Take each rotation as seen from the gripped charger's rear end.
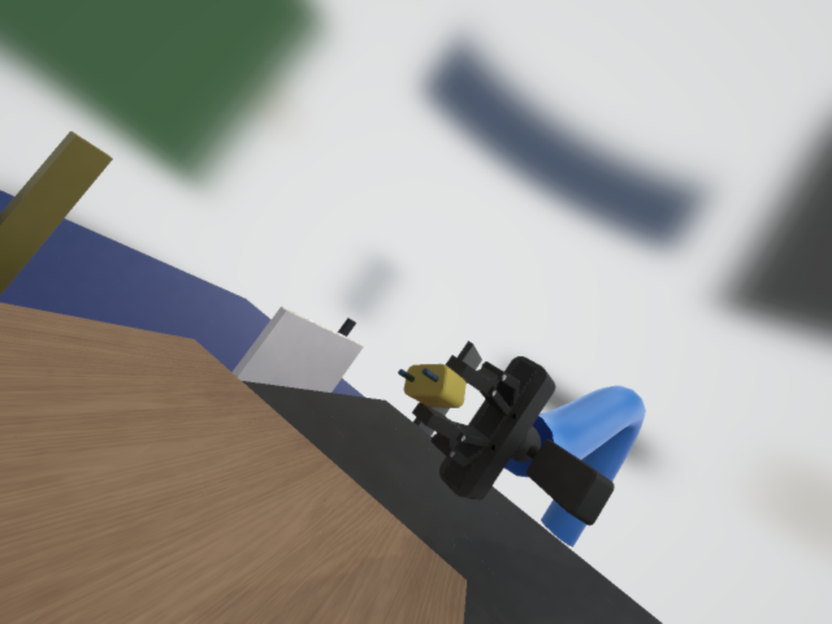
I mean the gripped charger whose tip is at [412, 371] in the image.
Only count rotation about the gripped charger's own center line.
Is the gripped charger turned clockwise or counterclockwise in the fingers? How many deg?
31.6° clockwise
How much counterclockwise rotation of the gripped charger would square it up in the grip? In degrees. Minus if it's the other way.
+31.6
